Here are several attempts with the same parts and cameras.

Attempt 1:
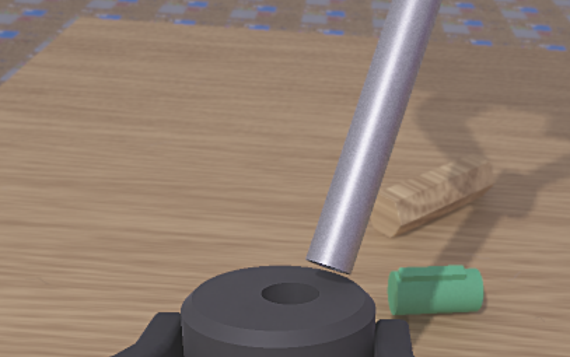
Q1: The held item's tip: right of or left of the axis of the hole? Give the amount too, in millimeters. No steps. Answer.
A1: Right, 8.3 mm
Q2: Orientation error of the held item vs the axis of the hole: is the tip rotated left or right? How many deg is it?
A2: Left, 18.1°
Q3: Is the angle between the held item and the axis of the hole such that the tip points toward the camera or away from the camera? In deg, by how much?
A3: Toward, 23.3°
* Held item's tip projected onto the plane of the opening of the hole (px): (327, 284)
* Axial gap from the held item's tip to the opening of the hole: 4.2 mm

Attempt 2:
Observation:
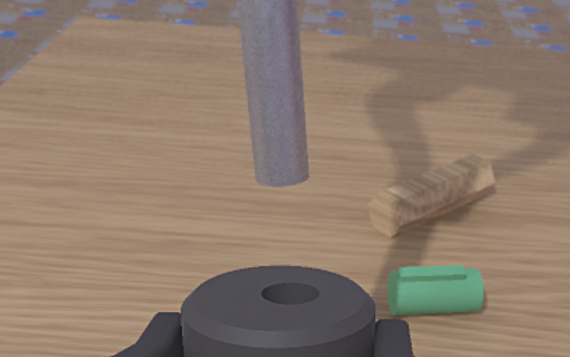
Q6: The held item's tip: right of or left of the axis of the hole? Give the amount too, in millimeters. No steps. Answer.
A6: Left, 1.5 mm
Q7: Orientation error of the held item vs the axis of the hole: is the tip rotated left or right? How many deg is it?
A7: Right, 4.2°
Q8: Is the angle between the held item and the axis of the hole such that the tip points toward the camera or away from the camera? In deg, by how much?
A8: Away, 5.2°
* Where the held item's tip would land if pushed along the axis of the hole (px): (283, 300)
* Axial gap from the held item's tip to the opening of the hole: 26.3 mm

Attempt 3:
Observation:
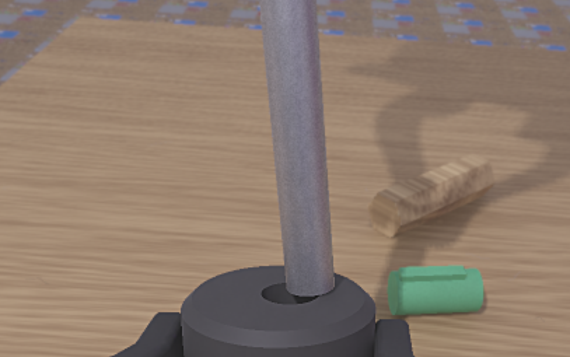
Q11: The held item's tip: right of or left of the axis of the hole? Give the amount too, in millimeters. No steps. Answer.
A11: Right, 4.4 mm
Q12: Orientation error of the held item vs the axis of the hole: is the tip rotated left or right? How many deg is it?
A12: Right, 4.6°
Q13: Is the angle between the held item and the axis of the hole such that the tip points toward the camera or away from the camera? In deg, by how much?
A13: Away, 1.5°
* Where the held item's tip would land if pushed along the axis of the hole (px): (310, 288)
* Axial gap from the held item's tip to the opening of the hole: 0.6 mm

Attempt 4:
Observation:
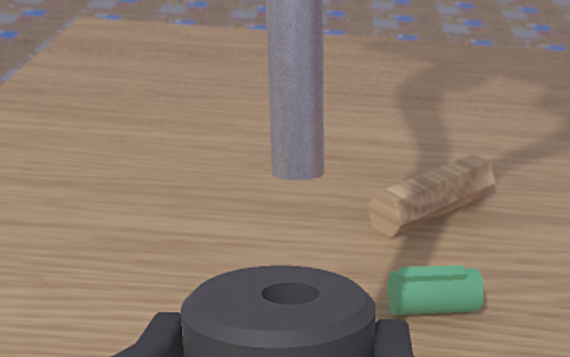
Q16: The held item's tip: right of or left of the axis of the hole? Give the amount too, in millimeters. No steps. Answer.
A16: Right, 1.6 mm
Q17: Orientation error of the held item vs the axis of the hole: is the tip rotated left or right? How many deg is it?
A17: Right, 1.0°
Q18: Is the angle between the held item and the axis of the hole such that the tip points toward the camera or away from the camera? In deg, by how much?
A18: Away, 1.5°
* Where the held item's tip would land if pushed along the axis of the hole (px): (297, 291)
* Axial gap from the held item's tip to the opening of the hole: 26.0 mm

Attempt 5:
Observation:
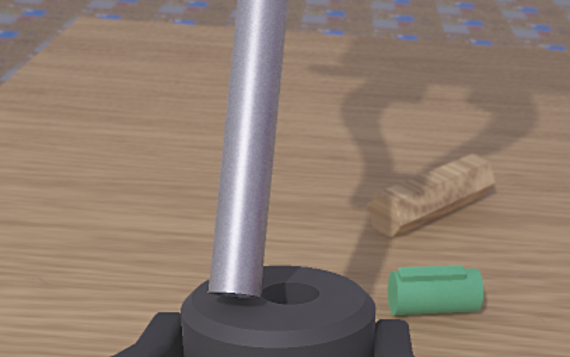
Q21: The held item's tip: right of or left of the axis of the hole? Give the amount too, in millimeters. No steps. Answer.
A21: Left, 11.8 mm
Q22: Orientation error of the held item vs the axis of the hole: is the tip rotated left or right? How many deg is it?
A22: Left, 6.6°
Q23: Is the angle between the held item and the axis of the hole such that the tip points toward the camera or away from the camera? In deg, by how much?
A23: Toward, 27.3°
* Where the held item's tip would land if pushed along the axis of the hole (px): (234, 307)
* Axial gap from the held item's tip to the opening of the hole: 2.7 mm

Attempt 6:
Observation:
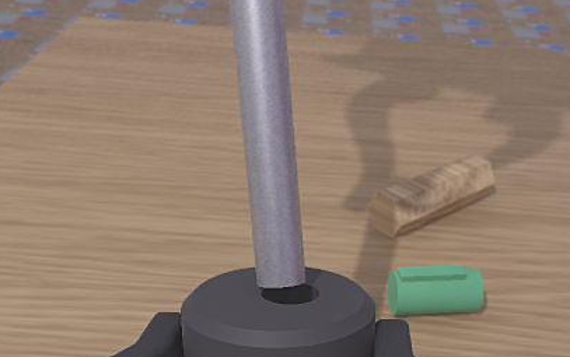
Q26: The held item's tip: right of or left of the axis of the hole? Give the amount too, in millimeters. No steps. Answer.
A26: Left, 1.9 mm
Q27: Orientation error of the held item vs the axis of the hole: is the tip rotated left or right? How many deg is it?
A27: Right, 4.4°
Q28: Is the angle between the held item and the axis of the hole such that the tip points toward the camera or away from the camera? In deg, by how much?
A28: Toward, 10.5°
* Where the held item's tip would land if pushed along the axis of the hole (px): (281, 291)
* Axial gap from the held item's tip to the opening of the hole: 2.0 mm

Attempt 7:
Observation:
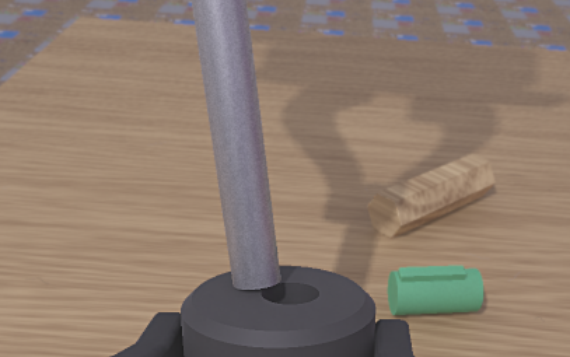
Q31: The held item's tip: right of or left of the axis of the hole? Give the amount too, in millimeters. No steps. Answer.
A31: Left, 7.3 mm
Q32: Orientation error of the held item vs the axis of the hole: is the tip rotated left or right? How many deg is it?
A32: Right, 6.1°
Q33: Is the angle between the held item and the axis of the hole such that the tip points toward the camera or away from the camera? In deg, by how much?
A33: Toward, 4.7°
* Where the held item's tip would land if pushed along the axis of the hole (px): (257, 285)
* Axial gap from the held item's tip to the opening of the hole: 0.9 mm

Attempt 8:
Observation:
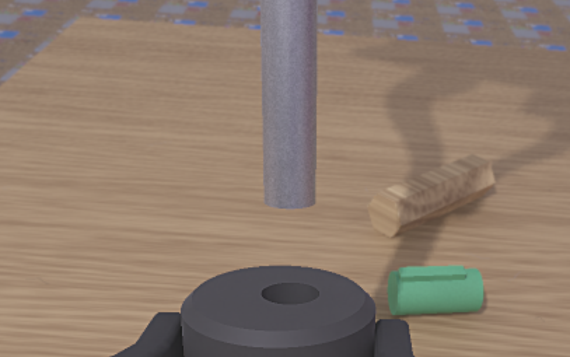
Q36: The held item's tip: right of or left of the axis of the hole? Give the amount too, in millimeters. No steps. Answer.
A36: 0.0 mm
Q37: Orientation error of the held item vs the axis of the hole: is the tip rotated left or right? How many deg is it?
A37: 0.0°
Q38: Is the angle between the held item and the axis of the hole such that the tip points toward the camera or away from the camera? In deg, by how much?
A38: 0.0°
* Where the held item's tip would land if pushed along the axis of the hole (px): (290, 293)
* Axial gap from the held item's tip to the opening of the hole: 20.3 mm
